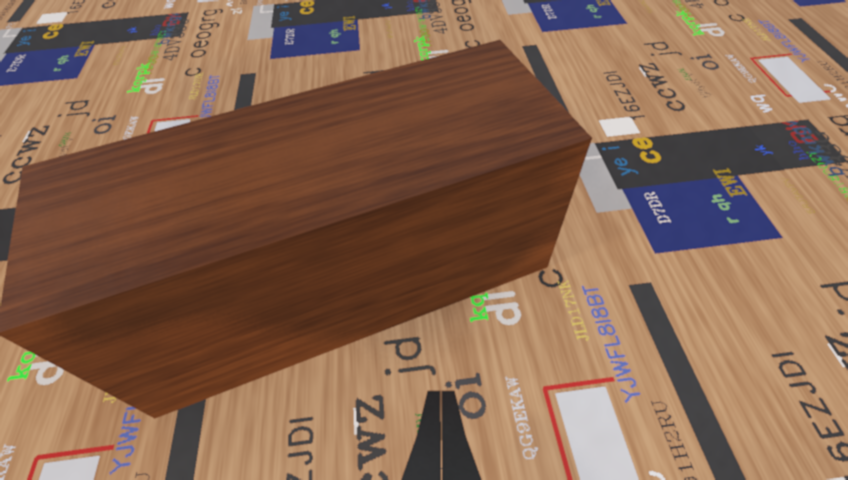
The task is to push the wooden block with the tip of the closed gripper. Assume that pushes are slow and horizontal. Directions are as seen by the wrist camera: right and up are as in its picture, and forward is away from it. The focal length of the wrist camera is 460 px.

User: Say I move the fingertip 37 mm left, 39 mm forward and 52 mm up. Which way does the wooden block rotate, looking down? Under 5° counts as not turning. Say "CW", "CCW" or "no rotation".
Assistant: no rotation

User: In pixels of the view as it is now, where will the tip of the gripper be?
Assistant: [316, 195]

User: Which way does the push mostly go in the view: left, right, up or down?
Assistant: up

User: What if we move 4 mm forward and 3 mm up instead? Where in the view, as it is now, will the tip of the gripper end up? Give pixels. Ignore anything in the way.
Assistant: [440, 394]

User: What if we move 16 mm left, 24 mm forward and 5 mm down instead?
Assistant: [377, 398]

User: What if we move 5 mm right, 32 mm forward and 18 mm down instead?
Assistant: [453, 434]
